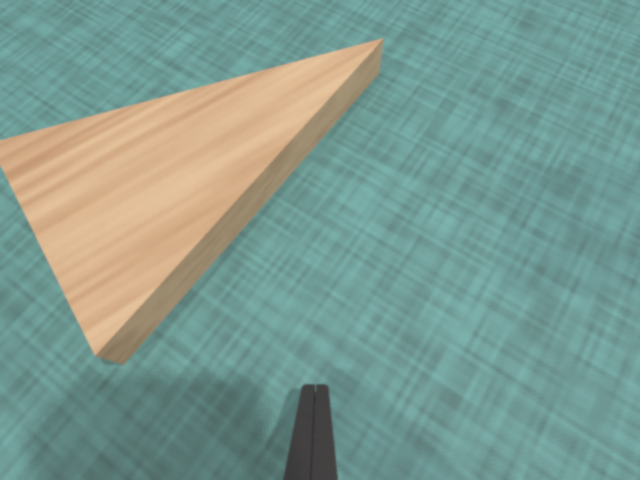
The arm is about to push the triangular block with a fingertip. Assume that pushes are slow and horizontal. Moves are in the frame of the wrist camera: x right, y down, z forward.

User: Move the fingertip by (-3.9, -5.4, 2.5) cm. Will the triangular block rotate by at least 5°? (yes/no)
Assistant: no

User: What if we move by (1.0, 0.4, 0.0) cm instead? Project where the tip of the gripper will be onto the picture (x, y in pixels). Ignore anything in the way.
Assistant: (357, 414)

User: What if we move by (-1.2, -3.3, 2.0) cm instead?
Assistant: (273, 257)

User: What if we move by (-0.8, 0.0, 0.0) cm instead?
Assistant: (284, 397)
